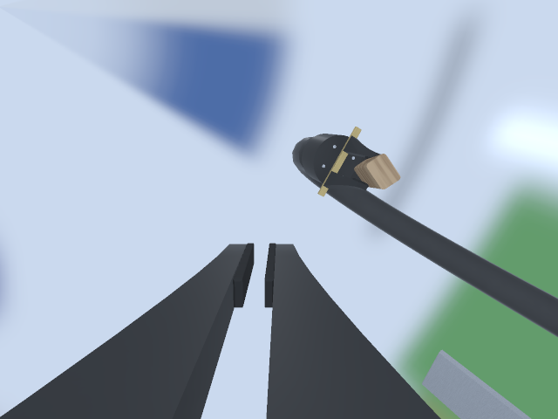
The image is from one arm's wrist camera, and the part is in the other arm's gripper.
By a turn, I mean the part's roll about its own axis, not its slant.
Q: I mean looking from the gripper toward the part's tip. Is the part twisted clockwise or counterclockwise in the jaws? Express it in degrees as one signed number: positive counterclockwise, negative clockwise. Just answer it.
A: 27

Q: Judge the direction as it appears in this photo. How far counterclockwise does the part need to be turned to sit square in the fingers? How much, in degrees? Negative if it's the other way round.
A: 27

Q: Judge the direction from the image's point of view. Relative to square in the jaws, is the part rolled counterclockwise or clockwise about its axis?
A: Clockwise
